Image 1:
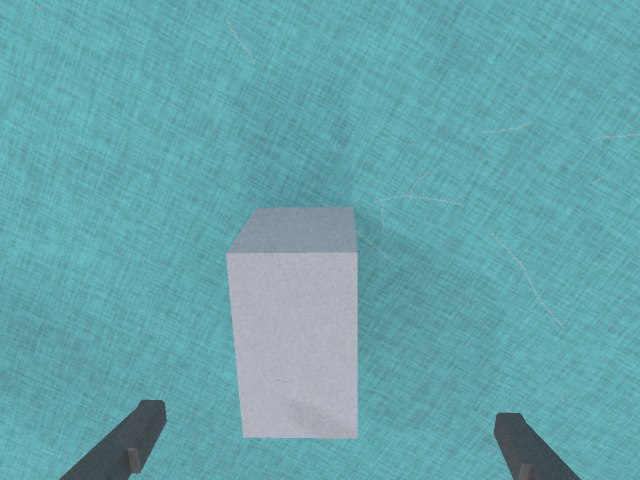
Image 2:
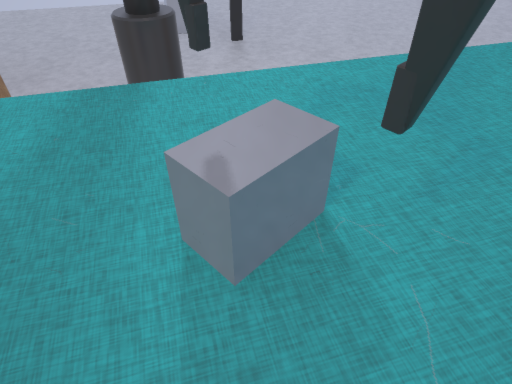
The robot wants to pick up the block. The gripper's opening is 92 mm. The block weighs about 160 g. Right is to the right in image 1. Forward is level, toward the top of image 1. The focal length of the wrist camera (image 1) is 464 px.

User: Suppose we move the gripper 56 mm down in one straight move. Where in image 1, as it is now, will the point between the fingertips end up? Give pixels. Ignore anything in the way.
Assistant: (331, 319)

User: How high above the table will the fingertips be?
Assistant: 33 mm

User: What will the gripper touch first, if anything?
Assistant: Nothing
